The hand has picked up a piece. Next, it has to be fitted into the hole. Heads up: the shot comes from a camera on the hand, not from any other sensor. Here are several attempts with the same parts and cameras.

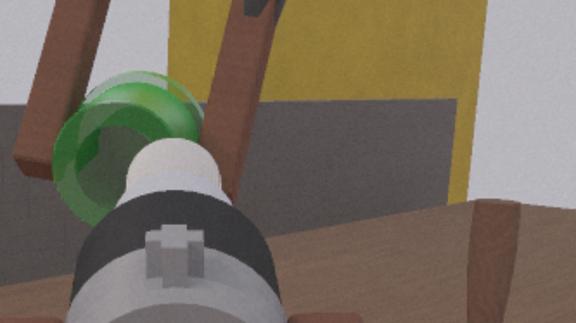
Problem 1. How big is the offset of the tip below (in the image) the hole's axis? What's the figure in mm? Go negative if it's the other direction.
-2.6
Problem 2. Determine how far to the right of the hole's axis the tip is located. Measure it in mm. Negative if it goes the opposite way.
12.3
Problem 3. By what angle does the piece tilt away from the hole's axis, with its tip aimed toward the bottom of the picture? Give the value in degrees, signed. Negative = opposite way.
-7

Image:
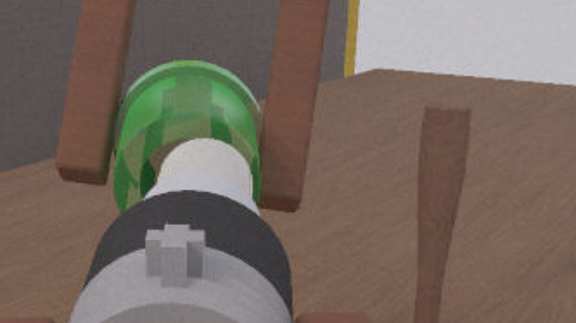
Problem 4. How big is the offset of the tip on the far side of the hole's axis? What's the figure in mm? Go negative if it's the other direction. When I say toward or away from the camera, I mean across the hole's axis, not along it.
-1.6
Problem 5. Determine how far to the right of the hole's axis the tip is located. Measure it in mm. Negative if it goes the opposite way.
2.8
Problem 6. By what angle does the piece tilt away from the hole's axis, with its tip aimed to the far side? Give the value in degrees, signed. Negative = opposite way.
0

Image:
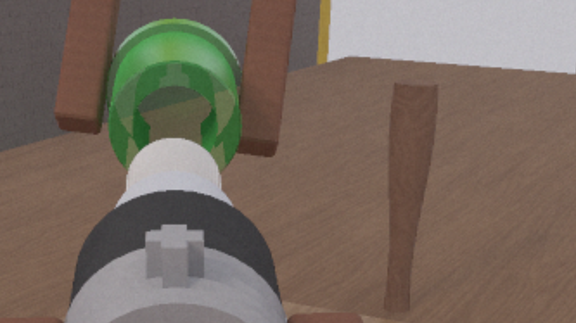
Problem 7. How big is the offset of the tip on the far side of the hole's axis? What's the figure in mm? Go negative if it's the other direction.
0.1
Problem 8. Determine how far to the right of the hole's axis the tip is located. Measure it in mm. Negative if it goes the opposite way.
-0.2
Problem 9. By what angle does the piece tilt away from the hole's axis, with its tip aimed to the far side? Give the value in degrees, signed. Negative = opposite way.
0

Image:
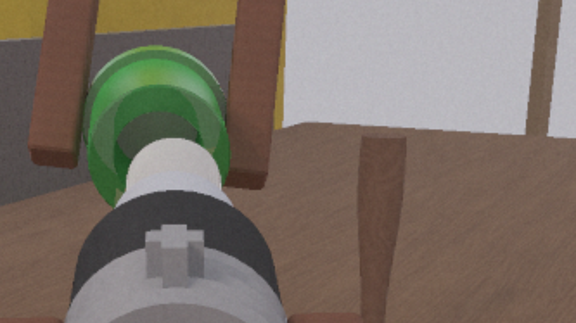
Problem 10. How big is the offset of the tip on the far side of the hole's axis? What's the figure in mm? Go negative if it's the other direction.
1.0
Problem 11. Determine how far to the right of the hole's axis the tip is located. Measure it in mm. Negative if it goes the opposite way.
1.7
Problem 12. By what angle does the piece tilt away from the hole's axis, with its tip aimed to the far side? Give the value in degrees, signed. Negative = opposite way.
-3

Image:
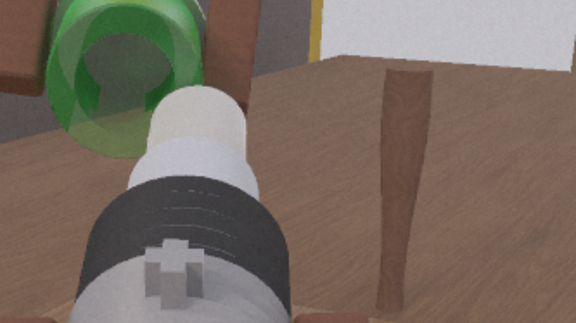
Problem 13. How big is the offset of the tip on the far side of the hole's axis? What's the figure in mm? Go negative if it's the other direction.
5.9
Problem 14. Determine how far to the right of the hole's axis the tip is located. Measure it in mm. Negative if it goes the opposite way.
10.7
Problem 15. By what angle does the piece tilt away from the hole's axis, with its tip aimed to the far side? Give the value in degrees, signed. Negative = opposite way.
-9

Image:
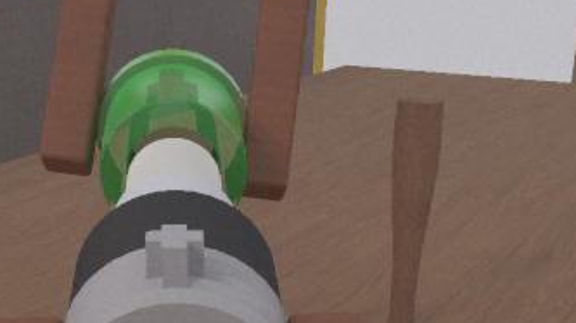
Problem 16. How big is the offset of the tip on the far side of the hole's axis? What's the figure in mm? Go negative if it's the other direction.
0.0
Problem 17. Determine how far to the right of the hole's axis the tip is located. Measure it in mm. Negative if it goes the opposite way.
0.0
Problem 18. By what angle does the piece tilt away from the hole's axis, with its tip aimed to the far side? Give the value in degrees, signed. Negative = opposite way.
0

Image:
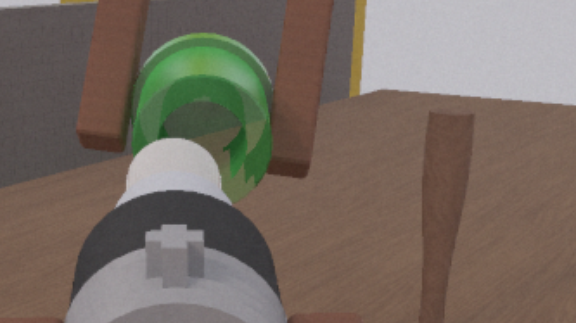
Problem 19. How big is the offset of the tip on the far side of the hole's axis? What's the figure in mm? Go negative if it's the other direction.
1.2
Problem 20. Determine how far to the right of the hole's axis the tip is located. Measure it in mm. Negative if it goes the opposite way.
-4.0
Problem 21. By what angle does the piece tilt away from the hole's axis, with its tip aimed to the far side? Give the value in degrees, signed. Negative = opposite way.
-1

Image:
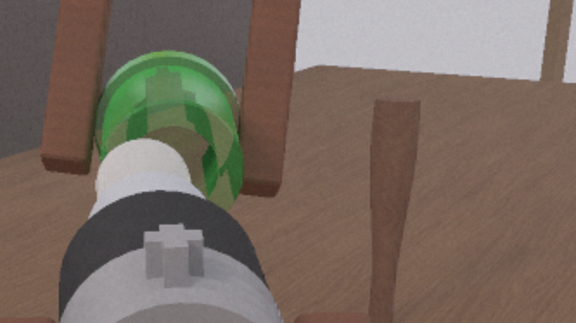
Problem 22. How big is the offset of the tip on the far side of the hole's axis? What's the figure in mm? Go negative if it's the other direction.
-1.5
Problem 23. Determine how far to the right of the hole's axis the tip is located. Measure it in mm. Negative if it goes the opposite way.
-4.6
